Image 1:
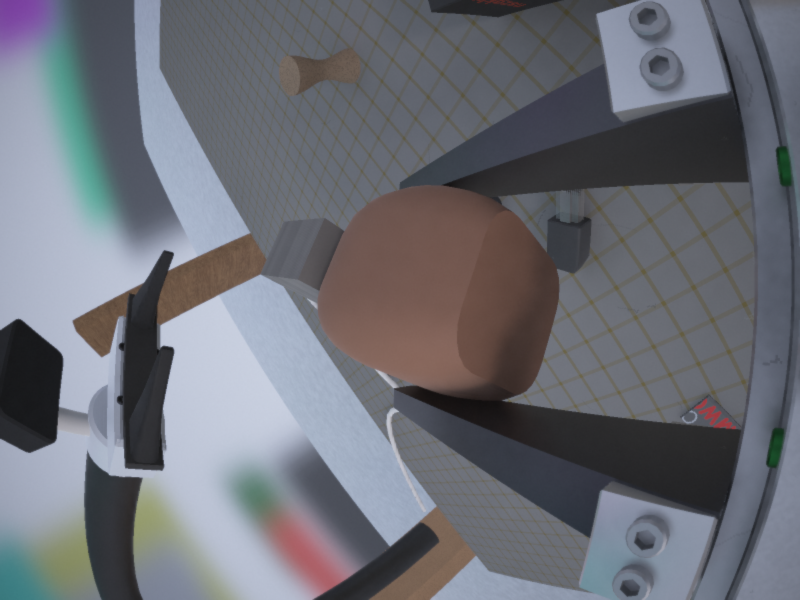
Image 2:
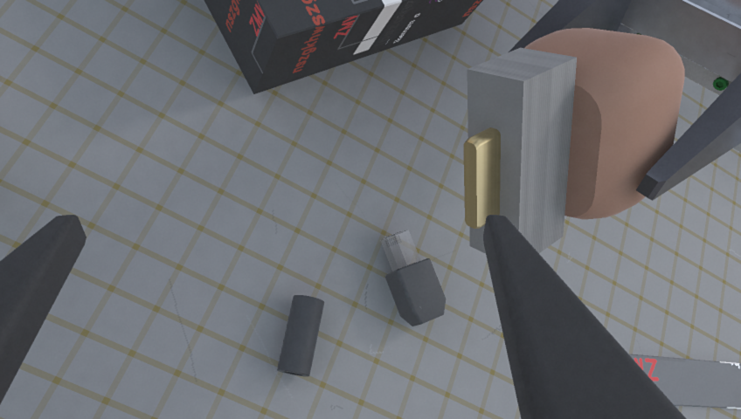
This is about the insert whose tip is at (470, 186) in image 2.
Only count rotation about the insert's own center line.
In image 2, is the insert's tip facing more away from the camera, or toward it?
Toward

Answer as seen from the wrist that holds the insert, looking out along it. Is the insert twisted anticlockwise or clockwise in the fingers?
Clockwise

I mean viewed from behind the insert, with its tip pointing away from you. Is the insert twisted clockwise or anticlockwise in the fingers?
Clockwise

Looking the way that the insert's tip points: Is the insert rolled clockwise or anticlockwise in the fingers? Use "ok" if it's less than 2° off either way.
Clockwise

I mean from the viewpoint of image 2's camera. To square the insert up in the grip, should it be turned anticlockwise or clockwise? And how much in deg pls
22° clockwise
